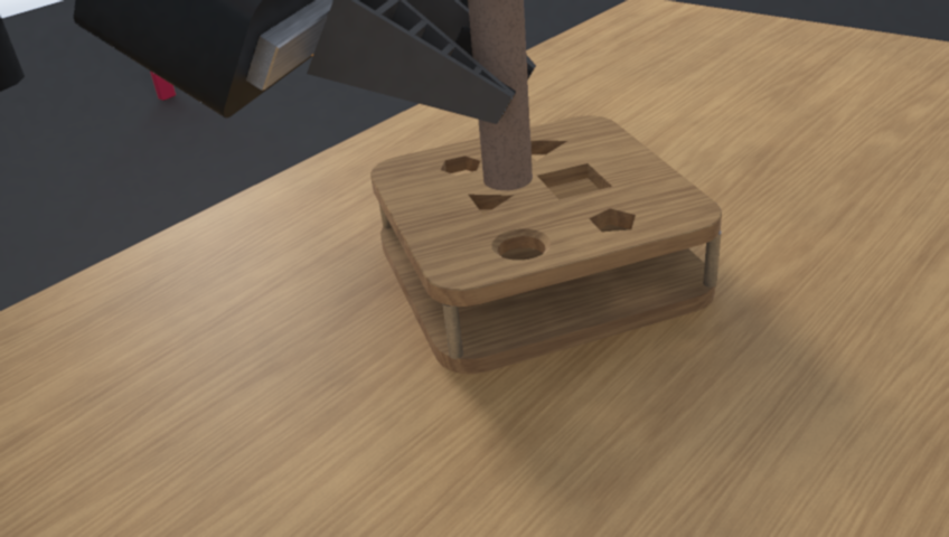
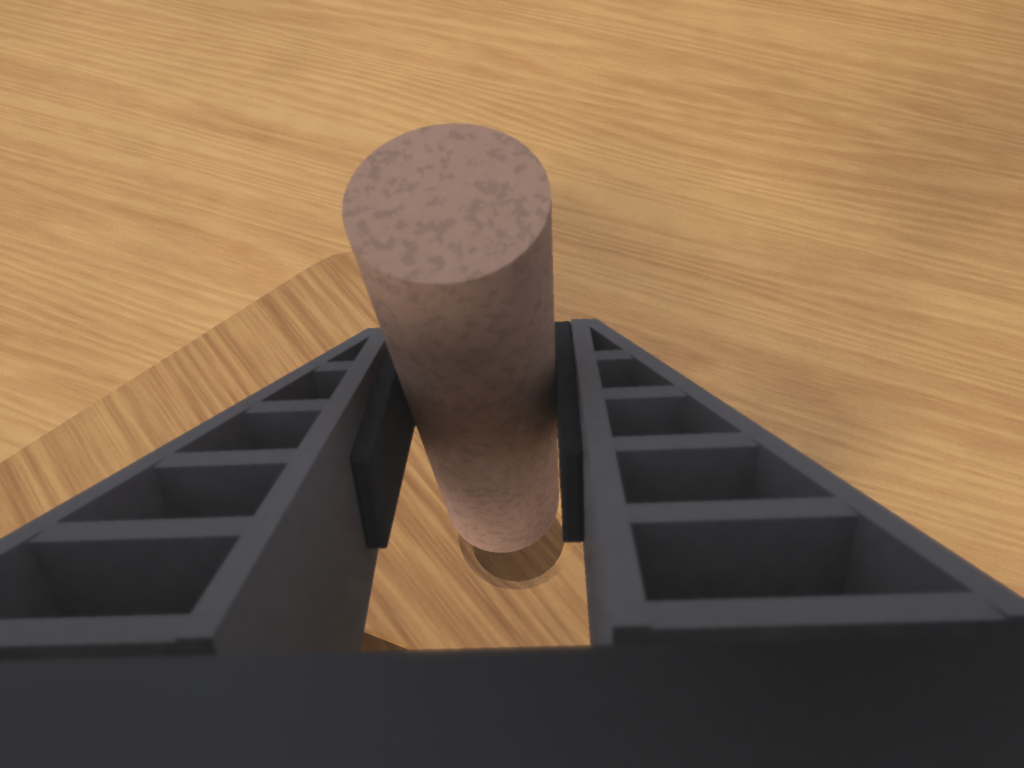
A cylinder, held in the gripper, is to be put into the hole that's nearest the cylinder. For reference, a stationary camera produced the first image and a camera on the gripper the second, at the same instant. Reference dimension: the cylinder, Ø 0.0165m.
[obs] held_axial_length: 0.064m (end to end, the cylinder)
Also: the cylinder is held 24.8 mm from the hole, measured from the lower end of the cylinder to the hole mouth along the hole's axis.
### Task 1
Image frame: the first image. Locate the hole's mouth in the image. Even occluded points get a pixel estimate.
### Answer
(521, 244)
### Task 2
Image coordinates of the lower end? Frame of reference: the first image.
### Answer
(507, 178)
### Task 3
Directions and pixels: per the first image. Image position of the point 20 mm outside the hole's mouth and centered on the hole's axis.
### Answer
(518, 193)
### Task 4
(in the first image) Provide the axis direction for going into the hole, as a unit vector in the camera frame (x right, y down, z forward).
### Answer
[0.09, 0.83, 0.55]
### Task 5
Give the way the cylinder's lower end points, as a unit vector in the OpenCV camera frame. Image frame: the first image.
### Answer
[0.09, 0.83, 0.55]
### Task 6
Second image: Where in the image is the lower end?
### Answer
(502, 498)
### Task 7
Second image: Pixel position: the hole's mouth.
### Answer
(517, 530)
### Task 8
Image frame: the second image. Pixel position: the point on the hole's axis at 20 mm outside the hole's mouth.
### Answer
(510, 487)
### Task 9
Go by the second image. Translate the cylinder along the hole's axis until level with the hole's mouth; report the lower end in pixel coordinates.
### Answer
(512, 550)
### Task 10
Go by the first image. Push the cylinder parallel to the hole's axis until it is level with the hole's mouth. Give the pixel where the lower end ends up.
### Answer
(512, 241)
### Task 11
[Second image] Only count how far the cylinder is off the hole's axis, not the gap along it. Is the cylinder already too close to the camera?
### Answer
Yes
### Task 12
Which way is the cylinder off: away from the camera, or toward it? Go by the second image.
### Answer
toward
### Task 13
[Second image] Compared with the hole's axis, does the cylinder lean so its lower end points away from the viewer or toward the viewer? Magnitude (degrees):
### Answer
0 degrees
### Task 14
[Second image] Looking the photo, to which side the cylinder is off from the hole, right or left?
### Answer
Left
